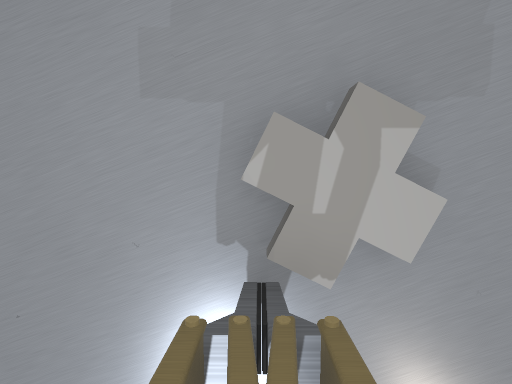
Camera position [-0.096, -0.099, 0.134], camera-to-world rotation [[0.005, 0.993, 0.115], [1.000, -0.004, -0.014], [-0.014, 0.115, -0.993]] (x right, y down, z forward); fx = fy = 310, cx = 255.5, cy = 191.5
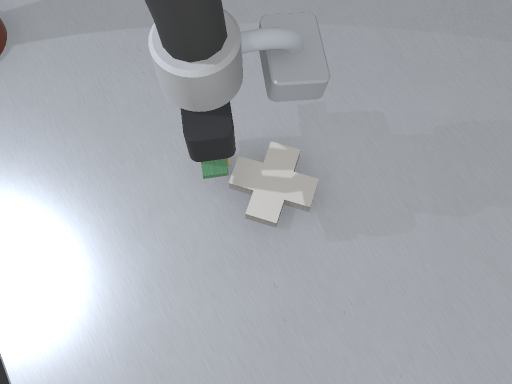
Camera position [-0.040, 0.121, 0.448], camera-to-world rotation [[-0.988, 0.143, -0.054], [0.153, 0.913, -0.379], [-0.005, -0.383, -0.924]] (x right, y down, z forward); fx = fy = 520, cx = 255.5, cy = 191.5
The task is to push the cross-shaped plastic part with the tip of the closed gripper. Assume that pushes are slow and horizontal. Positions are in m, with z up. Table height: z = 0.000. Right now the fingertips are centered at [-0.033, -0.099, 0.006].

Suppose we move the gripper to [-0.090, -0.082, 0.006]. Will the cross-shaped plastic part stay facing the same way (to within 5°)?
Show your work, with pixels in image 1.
The push goes from [261, 302] to [303, 170].
In image 1, it goes mostly up.
The center of mass is at [340, 187].
The push's line passes left of the center of mass.
Pushing up, left of the center of mass, turns it clockwise.
Answer: No
